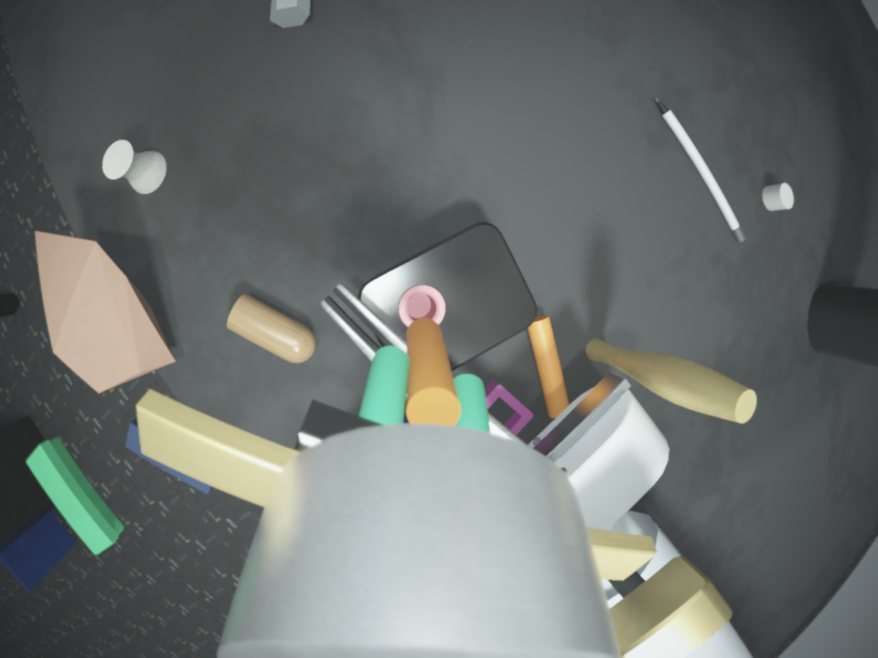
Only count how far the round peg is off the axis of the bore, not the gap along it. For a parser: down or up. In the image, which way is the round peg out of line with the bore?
down
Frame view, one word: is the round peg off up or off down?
down
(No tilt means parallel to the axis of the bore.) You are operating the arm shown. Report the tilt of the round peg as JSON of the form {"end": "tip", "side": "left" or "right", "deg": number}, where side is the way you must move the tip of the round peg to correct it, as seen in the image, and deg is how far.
{"end": "tip", "side": "left", "deg": 3.5}
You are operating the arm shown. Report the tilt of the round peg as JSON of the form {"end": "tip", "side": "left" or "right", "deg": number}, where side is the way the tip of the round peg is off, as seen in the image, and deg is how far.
{"end": "tip", "side": "right", "deg": 3.5}
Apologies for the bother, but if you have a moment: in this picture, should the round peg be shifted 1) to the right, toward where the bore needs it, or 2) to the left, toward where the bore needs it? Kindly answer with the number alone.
1
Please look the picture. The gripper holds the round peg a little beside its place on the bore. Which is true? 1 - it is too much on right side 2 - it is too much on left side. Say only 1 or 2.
2
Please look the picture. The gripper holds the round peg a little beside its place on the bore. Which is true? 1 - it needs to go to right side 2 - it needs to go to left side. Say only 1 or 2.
1
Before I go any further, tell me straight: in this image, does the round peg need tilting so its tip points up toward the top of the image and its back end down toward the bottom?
No
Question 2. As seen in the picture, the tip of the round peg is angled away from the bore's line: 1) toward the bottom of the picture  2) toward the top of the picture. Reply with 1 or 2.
2
